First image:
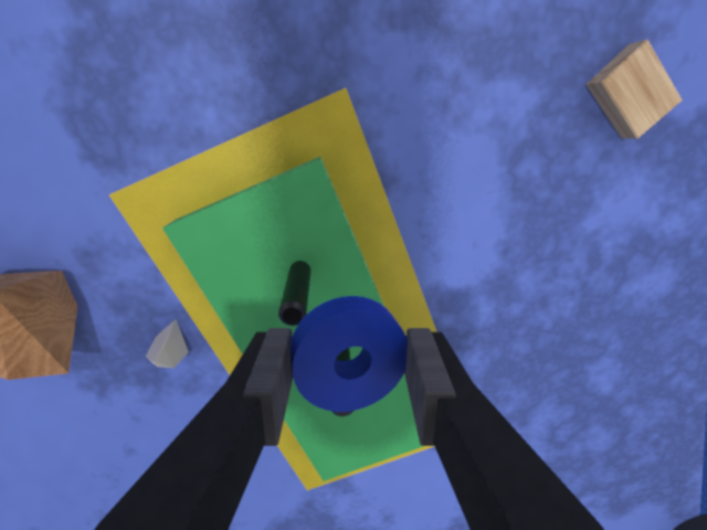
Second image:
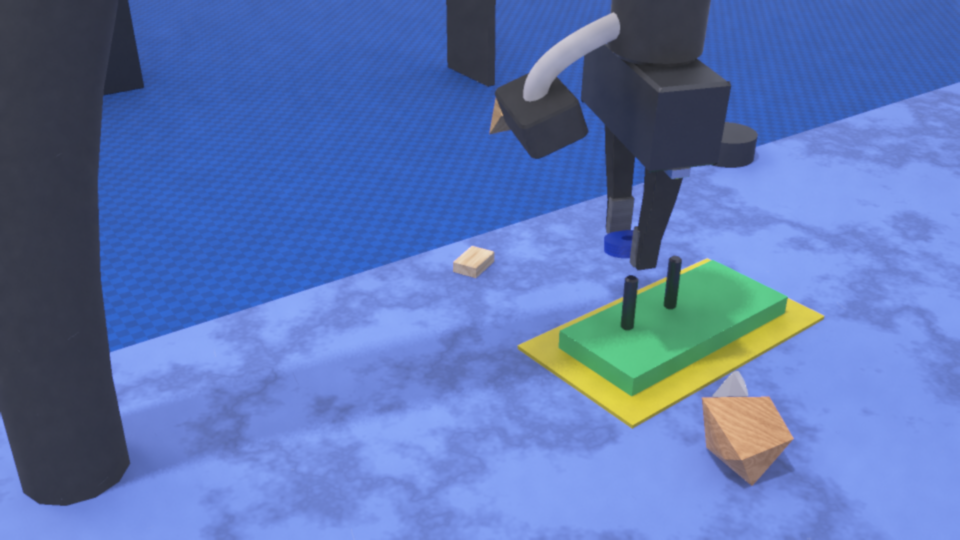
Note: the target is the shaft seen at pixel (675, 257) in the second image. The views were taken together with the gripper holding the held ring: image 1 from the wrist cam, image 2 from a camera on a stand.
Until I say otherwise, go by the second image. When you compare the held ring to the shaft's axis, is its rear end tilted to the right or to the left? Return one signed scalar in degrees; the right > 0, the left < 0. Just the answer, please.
-5
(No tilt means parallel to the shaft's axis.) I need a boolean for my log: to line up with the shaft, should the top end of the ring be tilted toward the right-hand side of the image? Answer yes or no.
yes
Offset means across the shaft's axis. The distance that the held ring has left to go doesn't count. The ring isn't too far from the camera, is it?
No, it isn't.
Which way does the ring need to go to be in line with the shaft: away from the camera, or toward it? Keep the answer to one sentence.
It needs to go away from the camera.
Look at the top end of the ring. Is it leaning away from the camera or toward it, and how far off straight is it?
Away from the camera, 9 degrees
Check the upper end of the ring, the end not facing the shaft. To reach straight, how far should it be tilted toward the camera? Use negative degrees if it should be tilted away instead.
9°
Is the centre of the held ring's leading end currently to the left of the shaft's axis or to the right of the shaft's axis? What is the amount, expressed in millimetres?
left, 30 mm
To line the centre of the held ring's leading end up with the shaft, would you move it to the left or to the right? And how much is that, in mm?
right, 30 mm
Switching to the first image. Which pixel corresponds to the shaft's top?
(343, 409)
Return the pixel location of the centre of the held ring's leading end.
(345, 346)
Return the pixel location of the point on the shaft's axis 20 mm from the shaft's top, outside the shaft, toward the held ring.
(345, 458)
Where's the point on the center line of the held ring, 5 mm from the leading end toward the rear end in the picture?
(349, 355)
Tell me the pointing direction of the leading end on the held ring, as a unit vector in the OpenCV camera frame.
[-0.24, -0.35, 0.91]
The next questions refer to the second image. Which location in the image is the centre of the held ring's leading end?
(629, 250)
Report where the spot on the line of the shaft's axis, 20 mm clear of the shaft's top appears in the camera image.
(678, 231)
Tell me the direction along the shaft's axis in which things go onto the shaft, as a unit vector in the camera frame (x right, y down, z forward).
[0.00, 0.87, 0.50]
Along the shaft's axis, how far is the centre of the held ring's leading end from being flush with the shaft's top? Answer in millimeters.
10 mm
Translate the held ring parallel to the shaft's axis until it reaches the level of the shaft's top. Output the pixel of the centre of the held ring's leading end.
(628, 264)
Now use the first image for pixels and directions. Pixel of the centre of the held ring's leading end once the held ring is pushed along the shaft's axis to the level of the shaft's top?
(344, 327)
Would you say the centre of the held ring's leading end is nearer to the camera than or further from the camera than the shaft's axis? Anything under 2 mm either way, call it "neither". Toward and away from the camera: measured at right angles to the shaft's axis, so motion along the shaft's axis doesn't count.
nearer
